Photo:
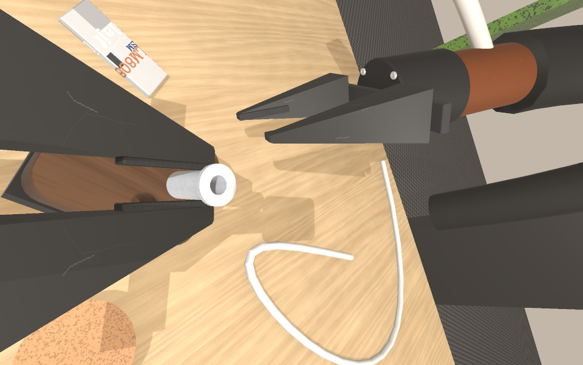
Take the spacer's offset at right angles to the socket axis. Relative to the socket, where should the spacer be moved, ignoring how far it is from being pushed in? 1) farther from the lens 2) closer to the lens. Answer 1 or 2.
1
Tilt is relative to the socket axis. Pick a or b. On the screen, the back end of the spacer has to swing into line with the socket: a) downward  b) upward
b
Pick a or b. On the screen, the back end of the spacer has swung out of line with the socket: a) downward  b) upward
a
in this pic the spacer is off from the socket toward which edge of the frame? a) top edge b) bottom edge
a
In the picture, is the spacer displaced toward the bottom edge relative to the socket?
No
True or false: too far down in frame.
False
